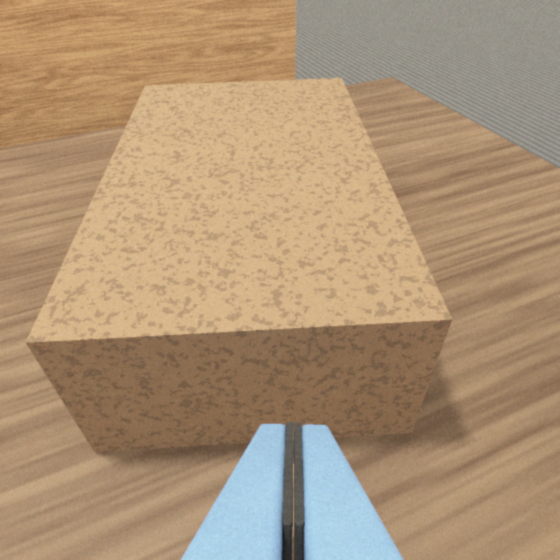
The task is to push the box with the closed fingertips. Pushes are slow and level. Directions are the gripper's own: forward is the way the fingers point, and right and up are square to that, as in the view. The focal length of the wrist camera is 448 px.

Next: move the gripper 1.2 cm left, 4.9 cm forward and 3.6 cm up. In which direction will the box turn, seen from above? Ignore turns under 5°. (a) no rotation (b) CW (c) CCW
a
